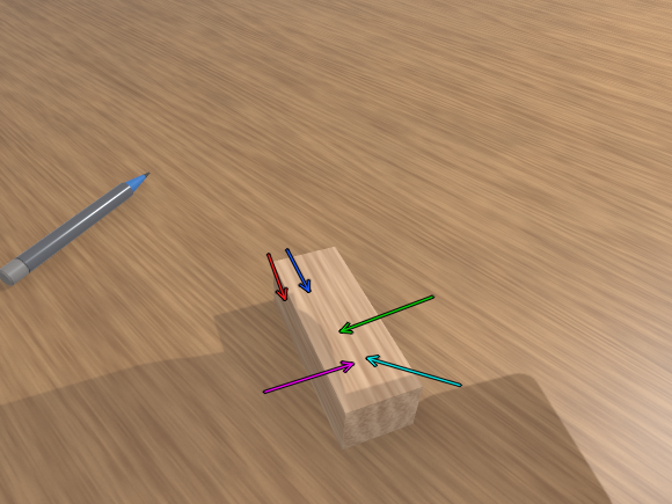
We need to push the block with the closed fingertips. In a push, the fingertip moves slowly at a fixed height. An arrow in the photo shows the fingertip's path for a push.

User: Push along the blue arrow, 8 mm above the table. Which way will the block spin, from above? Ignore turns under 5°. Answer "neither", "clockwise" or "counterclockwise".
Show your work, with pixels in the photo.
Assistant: The push goes from (287, 249) to (308, 291).
In the photo, it goes mostly down.
The center of mass is at (337, 337). Projected to the push's height, it's at (337, 345).
The push's line passes through the center of mass.
Pushing down, through the center of mass, slides it with almost no turn.
Answer: neither
